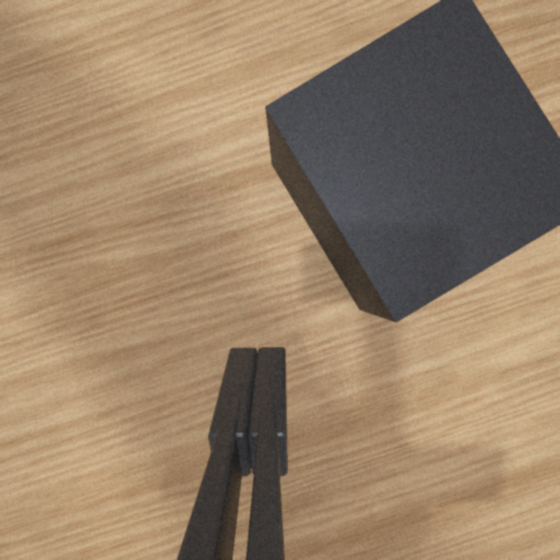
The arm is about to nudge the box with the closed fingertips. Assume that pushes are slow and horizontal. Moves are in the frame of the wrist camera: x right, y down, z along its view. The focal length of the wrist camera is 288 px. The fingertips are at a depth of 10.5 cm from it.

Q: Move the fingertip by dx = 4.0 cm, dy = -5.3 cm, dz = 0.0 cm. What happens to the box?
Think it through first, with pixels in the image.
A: The push goes from [258, 365] to [368, 220].
In the image, it goes mostly up.
The center of mass is at [401, 179]. Projected to the push's height, it's at [408, 172].
The push's line passes through the center of mass.
Pushing up, through the center of mass, slides it with almost no turn.
Answer: It slides along with almost no turn.

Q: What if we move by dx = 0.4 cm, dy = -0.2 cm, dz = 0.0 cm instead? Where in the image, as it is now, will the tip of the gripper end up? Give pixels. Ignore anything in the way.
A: [269, 360]

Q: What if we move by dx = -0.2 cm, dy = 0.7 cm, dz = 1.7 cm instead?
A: [257, 371]

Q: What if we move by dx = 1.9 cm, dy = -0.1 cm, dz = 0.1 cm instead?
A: [309, 362]

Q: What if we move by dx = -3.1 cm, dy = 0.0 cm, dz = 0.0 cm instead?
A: [173, 365]

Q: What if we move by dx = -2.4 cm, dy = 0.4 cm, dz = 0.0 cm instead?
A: [191, 377]
